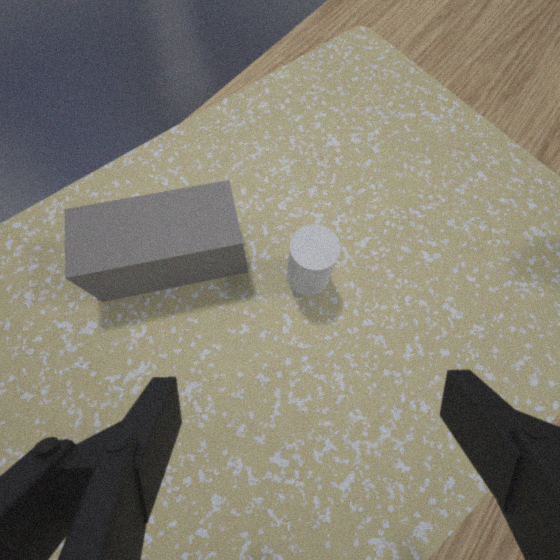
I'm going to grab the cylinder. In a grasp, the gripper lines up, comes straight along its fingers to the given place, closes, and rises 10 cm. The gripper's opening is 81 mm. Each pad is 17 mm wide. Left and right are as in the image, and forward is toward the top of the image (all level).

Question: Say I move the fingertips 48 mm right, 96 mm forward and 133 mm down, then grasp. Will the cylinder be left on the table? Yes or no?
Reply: Yes

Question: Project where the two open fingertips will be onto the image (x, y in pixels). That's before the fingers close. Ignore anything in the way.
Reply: (300, 272) and (406, 270)

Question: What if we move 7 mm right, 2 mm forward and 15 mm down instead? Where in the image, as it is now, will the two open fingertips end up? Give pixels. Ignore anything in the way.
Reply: (211, 394) and (442, 388)
